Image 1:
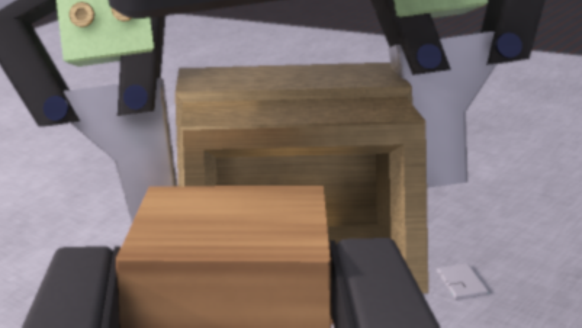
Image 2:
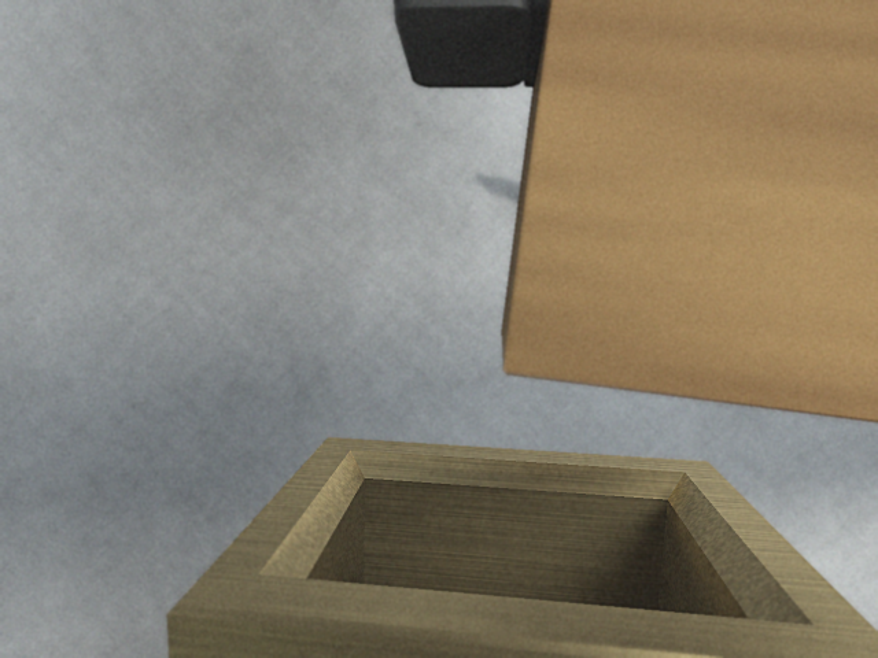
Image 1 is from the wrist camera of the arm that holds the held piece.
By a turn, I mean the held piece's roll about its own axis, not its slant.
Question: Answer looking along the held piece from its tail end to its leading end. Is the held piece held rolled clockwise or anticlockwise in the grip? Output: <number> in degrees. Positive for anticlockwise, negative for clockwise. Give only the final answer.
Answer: 0
